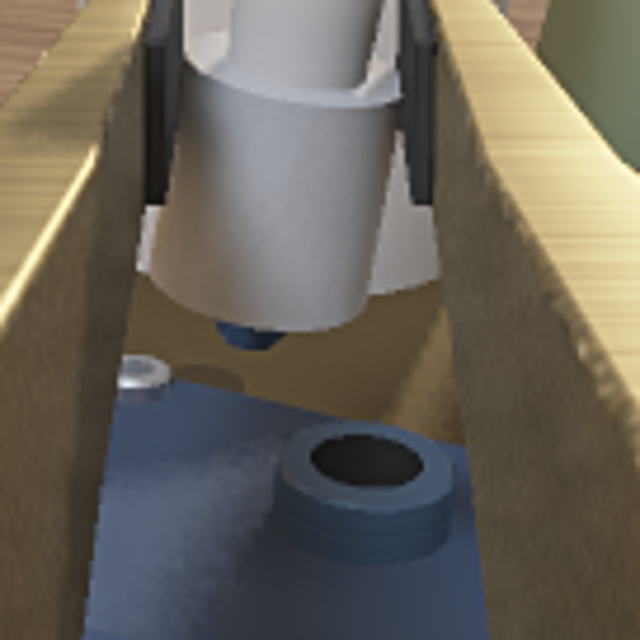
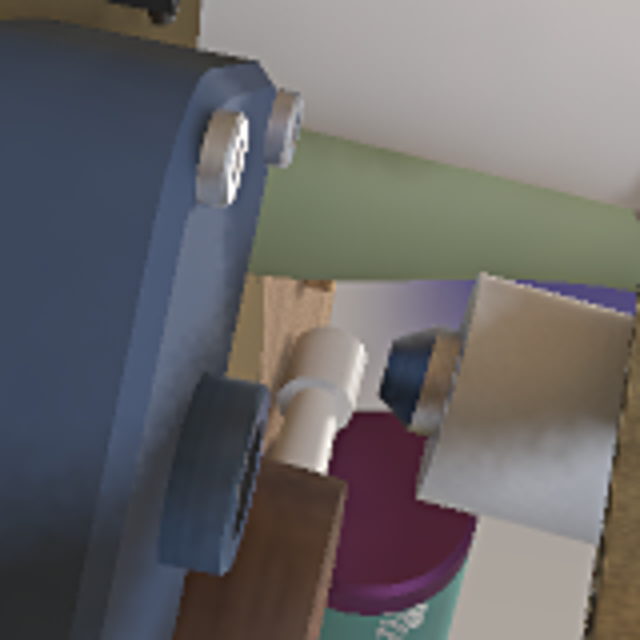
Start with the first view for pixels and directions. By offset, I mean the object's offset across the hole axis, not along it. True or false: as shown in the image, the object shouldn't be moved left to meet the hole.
True
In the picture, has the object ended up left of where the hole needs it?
Yes
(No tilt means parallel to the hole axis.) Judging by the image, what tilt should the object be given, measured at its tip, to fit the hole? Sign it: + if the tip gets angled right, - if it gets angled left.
5°
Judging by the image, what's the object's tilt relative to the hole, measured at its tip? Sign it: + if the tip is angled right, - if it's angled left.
-5°
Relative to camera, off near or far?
Far
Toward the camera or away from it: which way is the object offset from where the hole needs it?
Away
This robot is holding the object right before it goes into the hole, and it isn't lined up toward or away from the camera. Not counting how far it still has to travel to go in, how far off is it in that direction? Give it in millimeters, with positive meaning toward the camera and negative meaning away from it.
-2.5 mm
